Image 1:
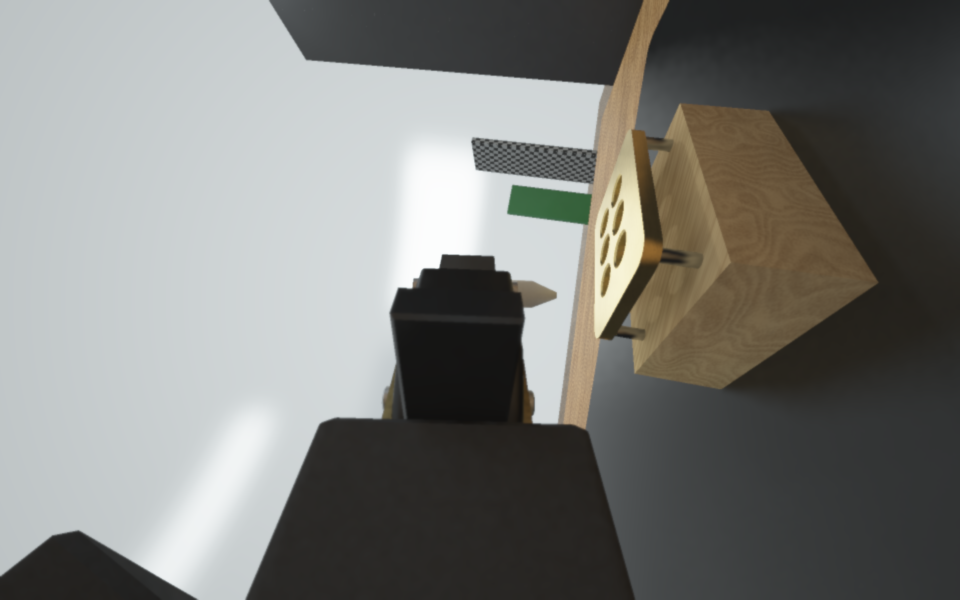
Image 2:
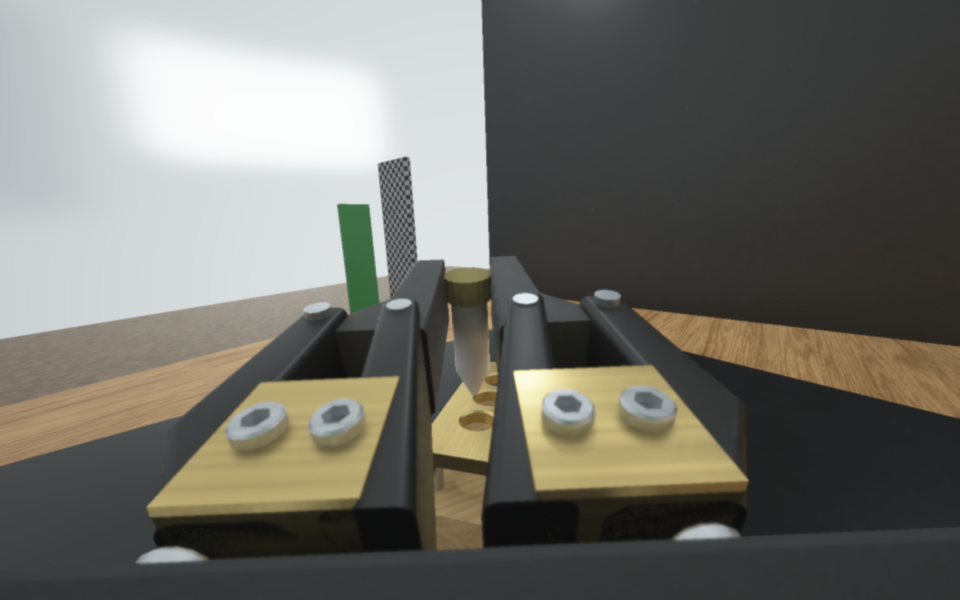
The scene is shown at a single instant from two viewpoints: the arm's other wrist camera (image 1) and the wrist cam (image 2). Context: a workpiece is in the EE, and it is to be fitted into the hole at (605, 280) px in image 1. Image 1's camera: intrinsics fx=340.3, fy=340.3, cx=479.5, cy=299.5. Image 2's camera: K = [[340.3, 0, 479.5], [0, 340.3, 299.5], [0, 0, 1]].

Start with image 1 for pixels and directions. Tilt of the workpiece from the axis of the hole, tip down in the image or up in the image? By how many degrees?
Up, 6.3°

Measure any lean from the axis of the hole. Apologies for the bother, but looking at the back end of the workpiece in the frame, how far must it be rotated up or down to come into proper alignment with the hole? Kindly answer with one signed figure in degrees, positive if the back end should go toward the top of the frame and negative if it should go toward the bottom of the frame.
+6.3°

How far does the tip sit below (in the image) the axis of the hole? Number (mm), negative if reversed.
9.2

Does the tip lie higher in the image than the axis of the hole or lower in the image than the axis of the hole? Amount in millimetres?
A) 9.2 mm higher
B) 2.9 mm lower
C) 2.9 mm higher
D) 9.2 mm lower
D

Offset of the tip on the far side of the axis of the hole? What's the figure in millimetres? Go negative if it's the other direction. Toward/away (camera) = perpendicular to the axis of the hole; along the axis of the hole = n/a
-13.4

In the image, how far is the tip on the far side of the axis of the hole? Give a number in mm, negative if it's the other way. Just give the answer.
-13.4

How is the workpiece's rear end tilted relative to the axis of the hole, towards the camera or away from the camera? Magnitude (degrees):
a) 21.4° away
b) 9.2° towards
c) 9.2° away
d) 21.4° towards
b
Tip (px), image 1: (556, 295)
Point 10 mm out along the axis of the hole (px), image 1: (581, 276)
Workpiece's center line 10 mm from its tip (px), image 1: (531, 294)
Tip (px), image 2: (474, 392)
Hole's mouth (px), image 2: (477, 419)
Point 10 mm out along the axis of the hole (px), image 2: (476, 396)
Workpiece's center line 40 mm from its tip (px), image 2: (467, 280)
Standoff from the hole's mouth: 20.4 mm
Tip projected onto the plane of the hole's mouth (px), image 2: (476, 446)
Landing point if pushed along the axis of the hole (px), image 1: (609, 303)

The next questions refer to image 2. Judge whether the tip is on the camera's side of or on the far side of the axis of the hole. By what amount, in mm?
Camera's side, 16.2 mm
